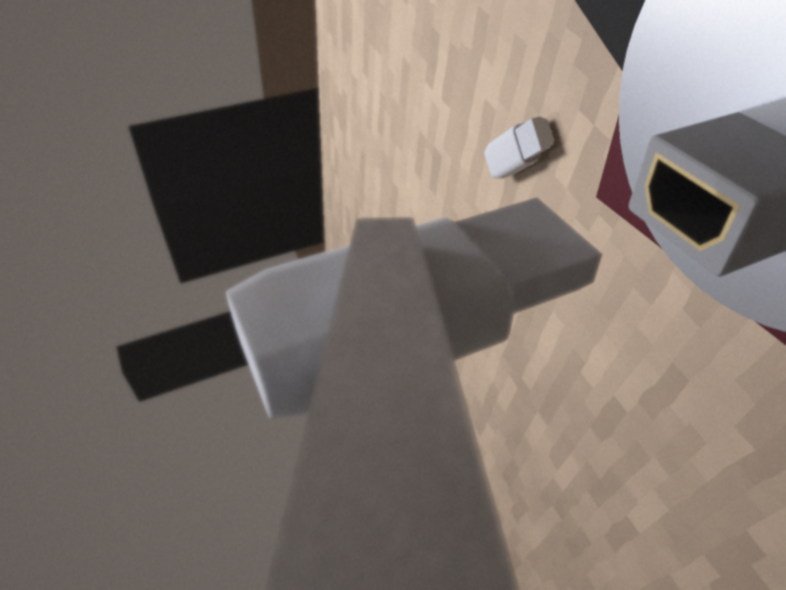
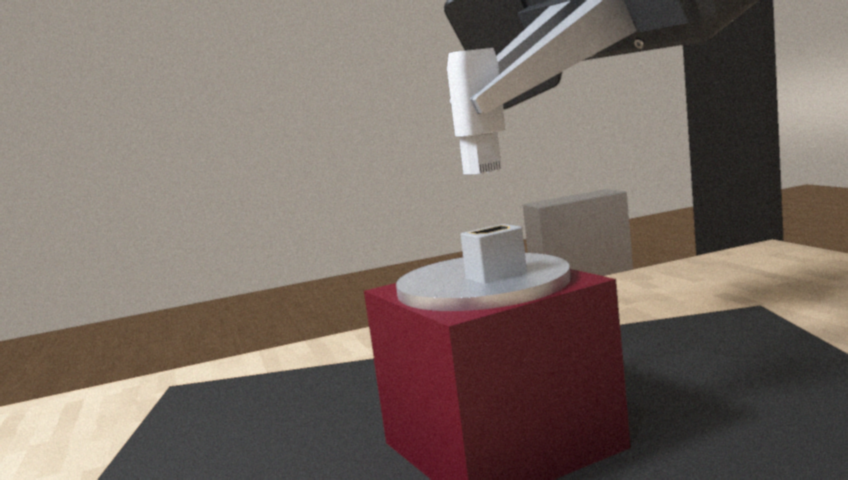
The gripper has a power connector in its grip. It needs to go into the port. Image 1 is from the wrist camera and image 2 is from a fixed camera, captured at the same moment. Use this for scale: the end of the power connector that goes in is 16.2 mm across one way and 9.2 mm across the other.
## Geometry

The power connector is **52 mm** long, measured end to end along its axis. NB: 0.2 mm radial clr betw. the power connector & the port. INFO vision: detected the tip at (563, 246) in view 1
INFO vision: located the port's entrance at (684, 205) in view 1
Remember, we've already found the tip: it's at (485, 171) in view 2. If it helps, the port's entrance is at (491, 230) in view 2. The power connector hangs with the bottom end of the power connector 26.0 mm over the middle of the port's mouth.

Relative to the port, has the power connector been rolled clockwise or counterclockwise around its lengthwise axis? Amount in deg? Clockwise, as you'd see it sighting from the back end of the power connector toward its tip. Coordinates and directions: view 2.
0°
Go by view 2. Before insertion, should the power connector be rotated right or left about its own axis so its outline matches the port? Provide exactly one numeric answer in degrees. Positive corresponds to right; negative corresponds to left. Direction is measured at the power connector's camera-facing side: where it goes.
0
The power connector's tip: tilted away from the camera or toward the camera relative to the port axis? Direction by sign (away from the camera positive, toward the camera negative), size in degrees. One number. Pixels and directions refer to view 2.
0
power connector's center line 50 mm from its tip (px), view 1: (260, 348)
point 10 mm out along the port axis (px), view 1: (639, 220)
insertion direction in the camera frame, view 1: [0.90, -0.30, 0.31]
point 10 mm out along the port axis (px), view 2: (488, 207)
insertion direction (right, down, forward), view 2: [0.13, 0.97, 0.18]
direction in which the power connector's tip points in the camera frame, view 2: [0.13, 0.98, 0.18]
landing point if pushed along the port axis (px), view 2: (491, 229)
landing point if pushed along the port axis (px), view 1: (685, 206)
